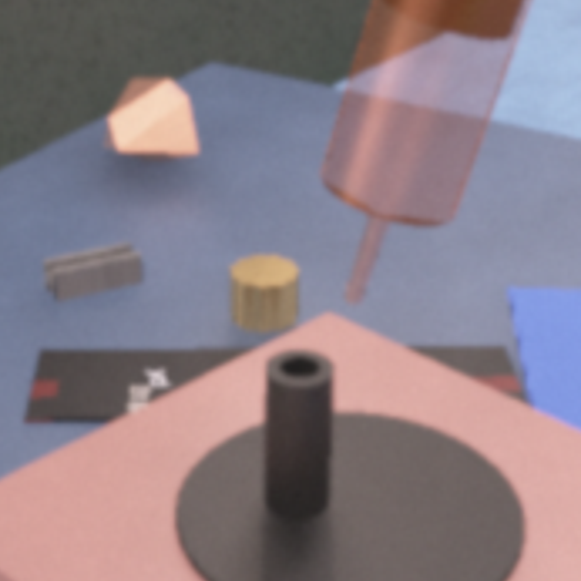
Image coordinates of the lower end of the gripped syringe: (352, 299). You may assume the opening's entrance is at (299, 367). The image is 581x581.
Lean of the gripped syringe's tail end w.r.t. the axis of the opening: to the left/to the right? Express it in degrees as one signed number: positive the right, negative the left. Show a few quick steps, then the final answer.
Tip at (352, 299)
30 mm back along its center line: (410, 126)
If it were straight, that would be at (360, 120)
The difference has a component of 50.2 px to the right
At about 6.81 px/mm, that's 50.2 / 6.81 = 7.4 mm
Its tail end leans asin(7.4 / 30) = 14° that way, so its tip points to the left
Final answer: 14

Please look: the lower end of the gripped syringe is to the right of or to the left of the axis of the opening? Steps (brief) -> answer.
Tip at (352, 299), opening at (299, 367)
Gap along the axis ≈ 14.0 mm
Pushed straight in, it lands at (348, 375)
Its miss has a component of 49.4 px to the right
Scale that way ≈ 6.13 px/mm
Offset = 49.4 / 6.13 = 8.1 mm
Final answer: right

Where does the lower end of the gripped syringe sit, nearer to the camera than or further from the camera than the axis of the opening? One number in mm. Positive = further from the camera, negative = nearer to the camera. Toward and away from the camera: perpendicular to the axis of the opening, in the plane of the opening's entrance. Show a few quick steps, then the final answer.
Tip at (352, 299), opening at (299, 367)
Gap along the axis ≈ 14.0 mm
Pushed straight in, it lands at (348, 375)
Its miss has a component of 6.4 px nearer to the camera
Scale that way ≈ 3.23 px/mm
Offset = 6.4 / 3.23 = 2.0 mm
Final answer: -2.0

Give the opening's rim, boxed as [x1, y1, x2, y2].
[279, 356, 320, 378]

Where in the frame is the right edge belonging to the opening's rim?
(320, 368)

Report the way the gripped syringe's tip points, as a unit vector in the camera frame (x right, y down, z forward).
[-0.26, 0.86, 0.44]

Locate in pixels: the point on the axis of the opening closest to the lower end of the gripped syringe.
(301, 292)
